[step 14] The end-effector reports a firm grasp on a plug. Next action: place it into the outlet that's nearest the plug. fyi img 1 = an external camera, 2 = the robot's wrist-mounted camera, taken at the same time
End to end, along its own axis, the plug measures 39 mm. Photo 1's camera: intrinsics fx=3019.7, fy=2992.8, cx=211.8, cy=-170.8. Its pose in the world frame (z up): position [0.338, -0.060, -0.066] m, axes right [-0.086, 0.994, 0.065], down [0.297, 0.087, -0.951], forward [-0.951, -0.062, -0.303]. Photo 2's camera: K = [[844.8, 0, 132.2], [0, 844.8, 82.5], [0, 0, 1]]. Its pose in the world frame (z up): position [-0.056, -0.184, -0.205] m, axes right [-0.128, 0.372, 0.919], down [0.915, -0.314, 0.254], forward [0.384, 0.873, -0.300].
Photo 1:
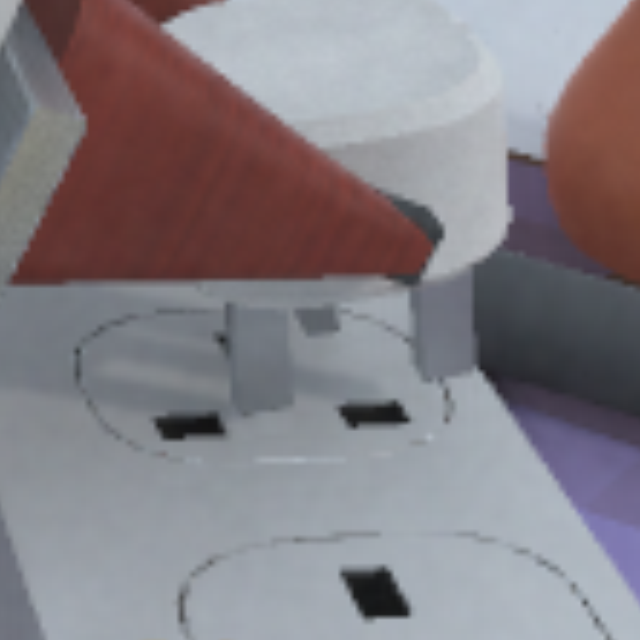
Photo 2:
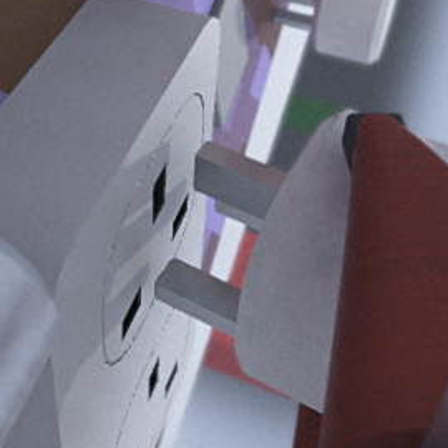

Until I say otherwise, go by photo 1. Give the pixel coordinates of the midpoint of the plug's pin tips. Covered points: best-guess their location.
(331, 350)
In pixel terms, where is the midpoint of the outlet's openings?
(261, 381)
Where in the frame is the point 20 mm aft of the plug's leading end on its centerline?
(322, 200)
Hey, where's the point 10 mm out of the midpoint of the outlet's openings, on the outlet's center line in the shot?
(267, 305)
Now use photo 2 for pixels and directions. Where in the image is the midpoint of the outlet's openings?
(158, 225)
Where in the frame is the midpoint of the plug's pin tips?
(195, 195)
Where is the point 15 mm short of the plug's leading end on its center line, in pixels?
(278, 231)
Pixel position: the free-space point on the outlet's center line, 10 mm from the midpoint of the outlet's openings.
(216, 245)
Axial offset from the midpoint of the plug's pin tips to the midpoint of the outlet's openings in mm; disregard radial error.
3.4 mm
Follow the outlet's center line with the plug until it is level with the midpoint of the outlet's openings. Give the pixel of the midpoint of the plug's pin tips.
(176, 189)
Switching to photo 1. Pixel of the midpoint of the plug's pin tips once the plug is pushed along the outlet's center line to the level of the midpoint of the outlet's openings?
(329, 376)
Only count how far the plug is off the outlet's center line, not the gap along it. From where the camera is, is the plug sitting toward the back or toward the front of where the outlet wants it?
back
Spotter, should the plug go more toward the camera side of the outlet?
Yes
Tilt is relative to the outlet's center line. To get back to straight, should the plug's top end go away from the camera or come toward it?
Away
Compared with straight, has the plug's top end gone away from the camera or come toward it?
Toward
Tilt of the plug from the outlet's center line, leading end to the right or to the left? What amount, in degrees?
right, 7°
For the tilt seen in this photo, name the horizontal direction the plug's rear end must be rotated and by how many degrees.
Right, 7°
